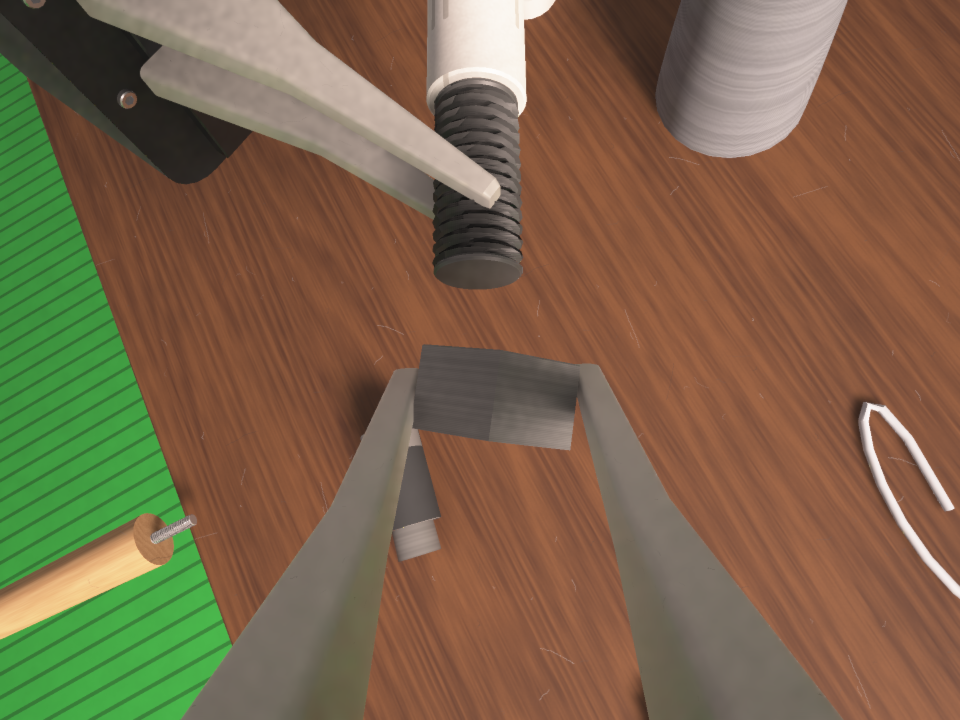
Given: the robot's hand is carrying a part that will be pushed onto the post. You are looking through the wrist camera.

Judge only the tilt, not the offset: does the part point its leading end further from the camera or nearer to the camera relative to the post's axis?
Nearer
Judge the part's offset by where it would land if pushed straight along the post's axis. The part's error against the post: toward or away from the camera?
Away
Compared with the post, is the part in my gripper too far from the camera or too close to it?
It's too far from the camera.
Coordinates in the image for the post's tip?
(478, 275)
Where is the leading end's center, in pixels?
(501, 358)
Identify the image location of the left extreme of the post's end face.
(436, 276)
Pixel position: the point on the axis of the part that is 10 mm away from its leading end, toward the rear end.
(495, 404)
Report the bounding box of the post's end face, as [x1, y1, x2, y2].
[436, 259, 519, 289]
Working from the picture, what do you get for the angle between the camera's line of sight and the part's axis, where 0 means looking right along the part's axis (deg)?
85
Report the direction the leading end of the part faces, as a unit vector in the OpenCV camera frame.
[0.14, -0.99, 0.09]
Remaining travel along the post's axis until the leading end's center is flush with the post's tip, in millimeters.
17.5 mm
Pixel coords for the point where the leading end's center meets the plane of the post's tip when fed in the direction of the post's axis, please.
(500, 281)
